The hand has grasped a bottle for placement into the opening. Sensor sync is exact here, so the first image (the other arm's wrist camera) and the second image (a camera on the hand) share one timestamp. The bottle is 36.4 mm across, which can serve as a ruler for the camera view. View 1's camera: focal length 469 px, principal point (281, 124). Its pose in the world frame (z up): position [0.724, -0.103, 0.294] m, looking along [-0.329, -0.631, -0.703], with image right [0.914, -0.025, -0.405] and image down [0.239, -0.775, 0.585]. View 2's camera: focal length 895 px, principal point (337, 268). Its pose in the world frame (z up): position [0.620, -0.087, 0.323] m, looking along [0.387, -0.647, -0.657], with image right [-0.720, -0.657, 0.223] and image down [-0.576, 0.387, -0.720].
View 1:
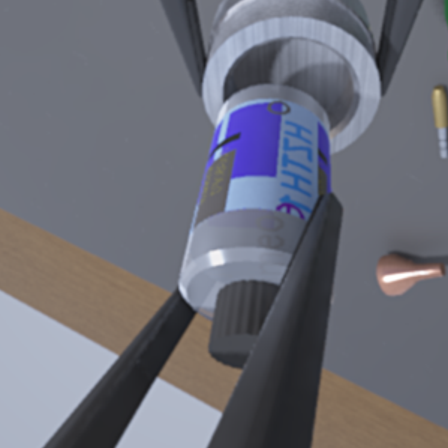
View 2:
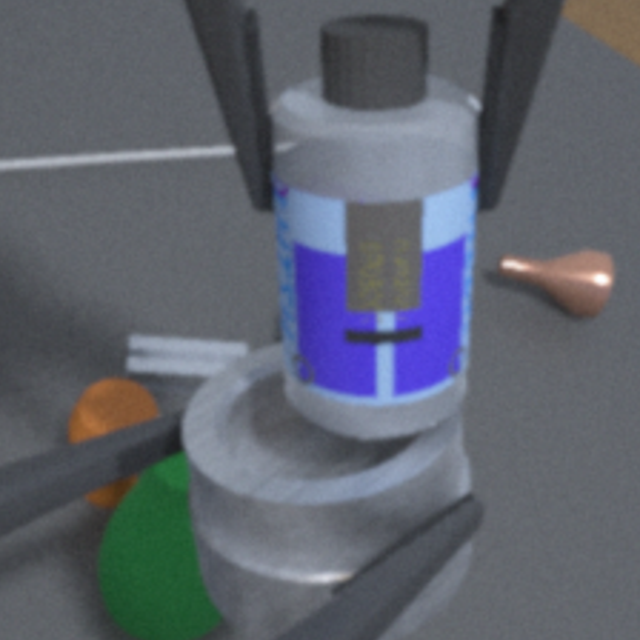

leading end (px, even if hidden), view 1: (274, 125)
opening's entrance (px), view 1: (291, 98)
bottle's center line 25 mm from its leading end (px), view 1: (268, 182)
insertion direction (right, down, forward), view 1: [0.01, -0.63, 0.78]
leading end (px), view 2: (375, 389)
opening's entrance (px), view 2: (321, 408)
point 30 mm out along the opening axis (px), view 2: (307, 276)
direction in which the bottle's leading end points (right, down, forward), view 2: [0.02, 0.89, 0.46]
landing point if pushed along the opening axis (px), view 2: (375, 393)
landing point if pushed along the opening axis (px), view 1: (274, 123)
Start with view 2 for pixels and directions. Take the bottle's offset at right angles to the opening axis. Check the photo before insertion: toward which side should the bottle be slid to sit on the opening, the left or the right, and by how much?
The left, 11 mm
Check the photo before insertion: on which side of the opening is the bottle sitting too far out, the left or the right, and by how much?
The right, 11 mm
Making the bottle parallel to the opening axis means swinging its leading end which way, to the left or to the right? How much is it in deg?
3 degrees right
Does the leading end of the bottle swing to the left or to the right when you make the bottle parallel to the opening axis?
right
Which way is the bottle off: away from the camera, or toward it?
away
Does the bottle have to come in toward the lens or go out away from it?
in
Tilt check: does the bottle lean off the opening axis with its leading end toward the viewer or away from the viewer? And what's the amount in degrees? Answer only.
0 degrees
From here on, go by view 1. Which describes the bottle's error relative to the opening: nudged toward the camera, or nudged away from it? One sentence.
It's nudged away from the camera.
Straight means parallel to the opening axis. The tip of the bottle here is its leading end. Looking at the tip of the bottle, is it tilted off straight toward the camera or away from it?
Toward
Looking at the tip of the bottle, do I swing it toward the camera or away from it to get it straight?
Away
